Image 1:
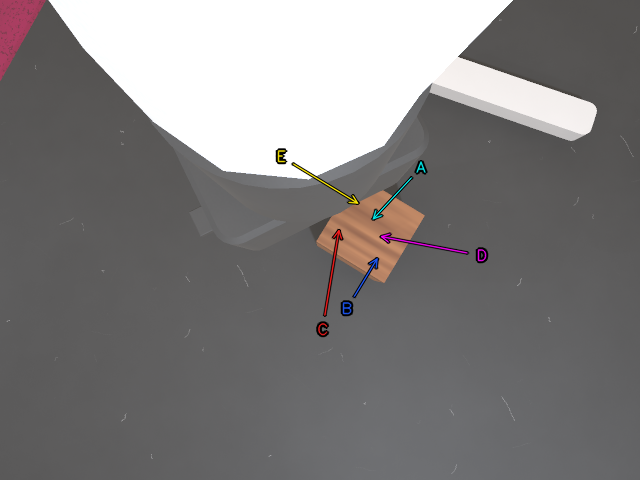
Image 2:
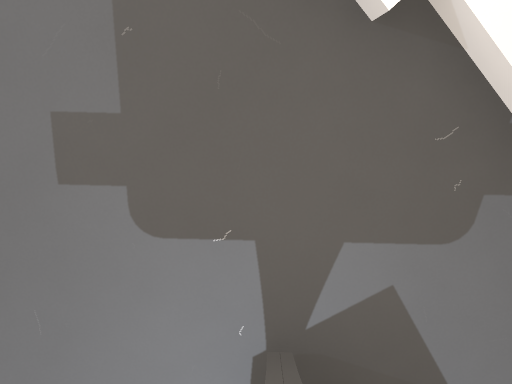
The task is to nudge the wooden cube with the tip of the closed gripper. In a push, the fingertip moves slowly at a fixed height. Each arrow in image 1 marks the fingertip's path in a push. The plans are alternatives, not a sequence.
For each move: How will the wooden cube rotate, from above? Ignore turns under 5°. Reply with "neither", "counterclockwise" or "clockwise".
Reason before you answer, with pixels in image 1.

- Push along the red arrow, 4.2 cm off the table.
Center of mass: (366, 231)
Path: (324, 315) to (338, 230)
Looking along the push, its line passes 1.9 cm left of the center of mass.
Pushing on the left turns it clockwise.
Answer: clockwise

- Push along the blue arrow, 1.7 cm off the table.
Center of mass: (366, 231)
Path: (354, 296) to (376, 258)
Looking along the push, its line passes 1.6 cm right of the center of mass.
Pushing on the right turns it counterclockwise.
Answer: counterclockwise
